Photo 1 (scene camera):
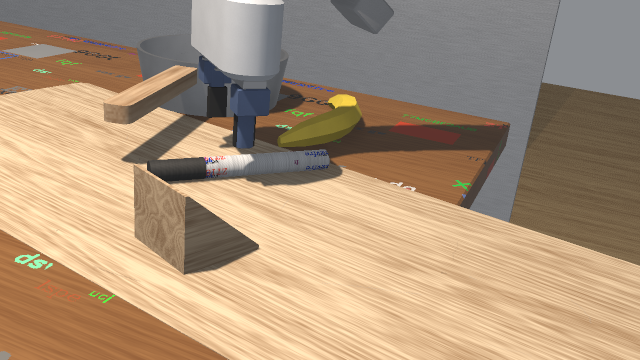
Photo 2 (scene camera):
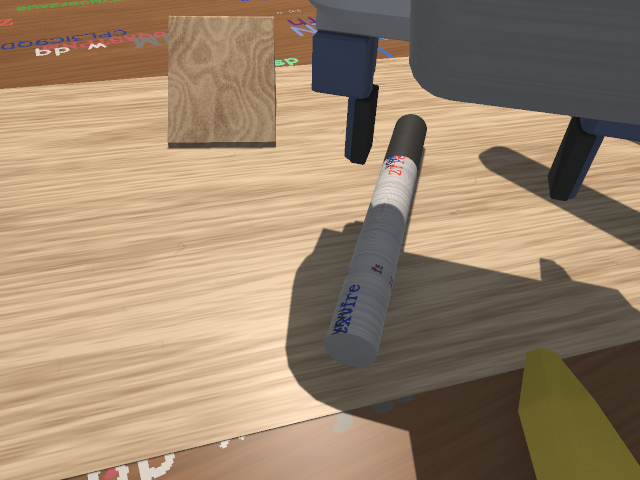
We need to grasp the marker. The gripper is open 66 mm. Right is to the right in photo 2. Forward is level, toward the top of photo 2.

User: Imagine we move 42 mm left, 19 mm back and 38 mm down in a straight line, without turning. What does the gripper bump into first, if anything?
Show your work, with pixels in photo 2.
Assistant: Path of the gripper's tip: (455, 170) to (340, 276)
Height above the table: 29 mm to -9 mm
After 46 mm, a finger hits the table at (278, 222).
Answer: The table
